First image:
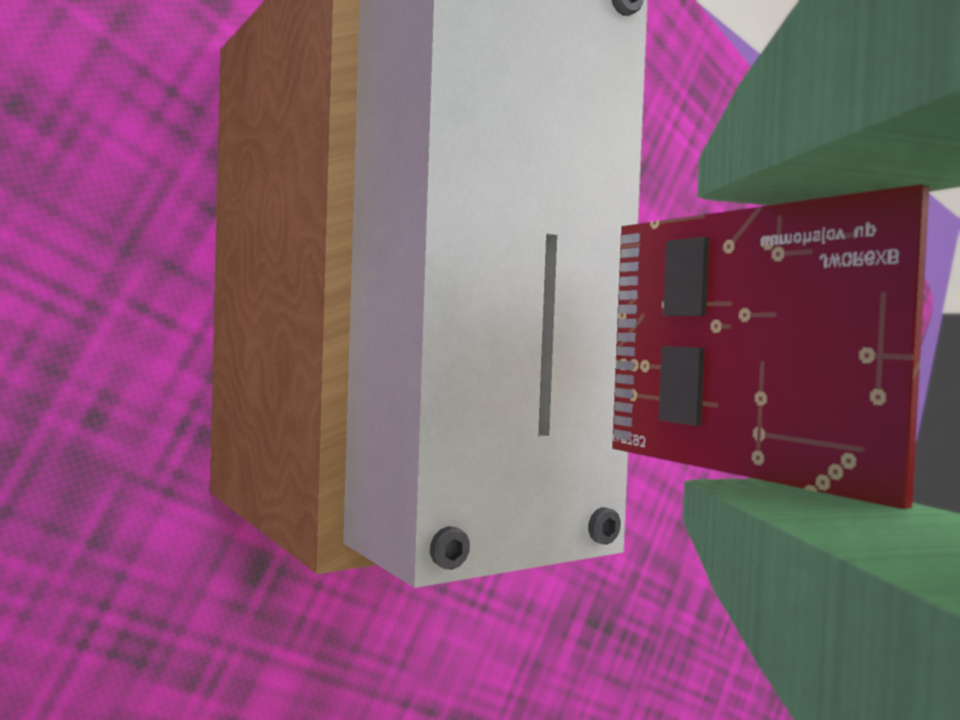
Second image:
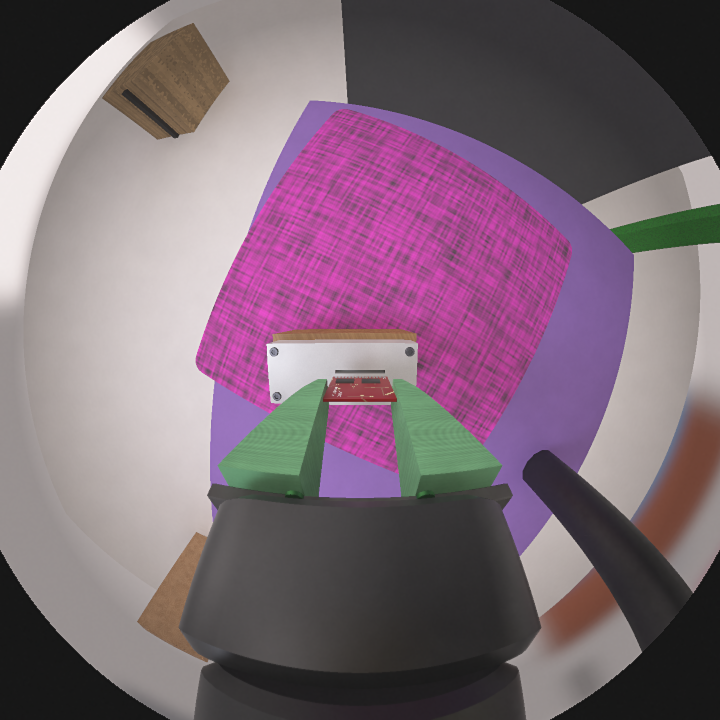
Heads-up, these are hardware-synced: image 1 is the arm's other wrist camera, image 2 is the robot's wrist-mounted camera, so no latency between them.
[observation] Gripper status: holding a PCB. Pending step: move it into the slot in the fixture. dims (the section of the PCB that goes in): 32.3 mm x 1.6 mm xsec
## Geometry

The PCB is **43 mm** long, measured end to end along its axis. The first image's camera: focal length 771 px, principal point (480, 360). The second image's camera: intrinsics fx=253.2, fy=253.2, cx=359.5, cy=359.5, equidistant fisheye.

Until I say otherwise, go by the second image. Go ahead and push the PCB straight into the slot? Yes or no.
Yes. It's lined up and straight, so slide it straight in.
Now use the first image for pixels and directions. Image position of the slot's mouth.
(547, 335)
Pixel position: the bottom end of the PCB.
(619, 338)
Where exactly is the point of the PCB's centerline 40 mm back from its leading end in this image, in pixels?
(892, 347)
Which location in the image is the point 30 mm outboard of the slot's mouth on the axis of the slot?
(689, 340)
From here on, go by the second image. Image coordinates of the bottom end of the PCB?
(360, 377)
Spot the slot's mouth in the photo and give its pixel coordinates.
(360, 371)
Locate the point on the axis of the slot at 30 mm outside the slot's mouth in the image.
(360, 383)
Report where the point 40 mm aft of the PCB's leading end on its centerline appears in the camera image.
(359, 398)
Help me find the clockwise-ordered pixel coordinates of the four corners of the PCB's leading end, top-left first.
(333, 376), (387, 376), (387, 378), (333, 378)
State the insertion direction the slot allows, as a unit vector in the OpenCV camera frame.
[0.00, -0.17, 0.99]
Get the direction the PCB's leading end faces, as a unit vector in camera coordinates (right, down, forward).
[0.00, -0.17, 0.99]
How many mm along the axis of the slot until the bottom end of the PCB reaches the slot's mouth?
17 mm
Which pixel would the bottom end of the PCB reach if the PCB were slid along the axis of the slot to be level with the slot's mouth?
(360, 371)
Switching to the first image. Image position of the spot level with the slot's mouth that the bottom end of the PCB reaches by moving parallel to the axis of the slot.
(548, 335)
